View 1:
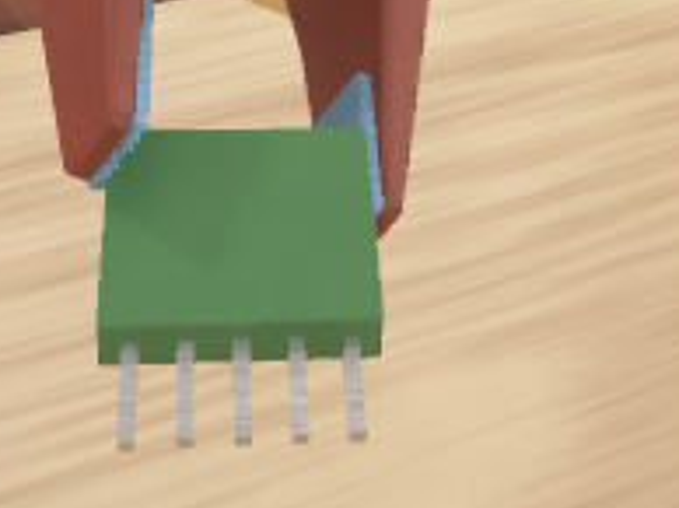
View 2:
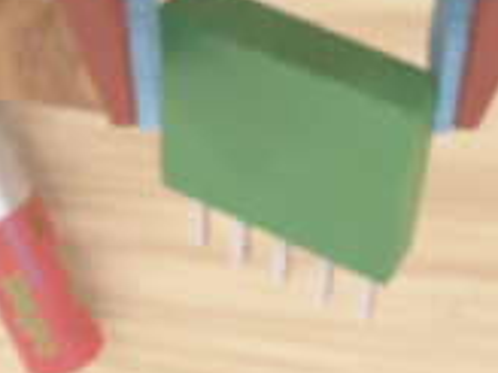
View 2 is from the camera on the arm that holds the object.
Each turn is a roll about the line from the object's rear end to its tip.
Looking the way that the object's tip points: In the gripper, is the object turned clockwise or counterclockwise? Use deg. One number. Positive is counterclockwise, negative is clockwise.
-28.3
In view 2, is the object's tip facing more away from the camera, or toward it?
Away
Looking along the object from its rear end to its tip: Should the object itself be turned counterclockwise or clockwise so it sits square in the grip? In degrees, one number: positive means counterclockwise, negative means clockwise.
28.3
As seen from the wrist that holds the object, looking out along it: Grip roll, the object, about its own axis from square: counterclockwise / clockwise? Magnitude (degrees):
Clockwise, 28.3°
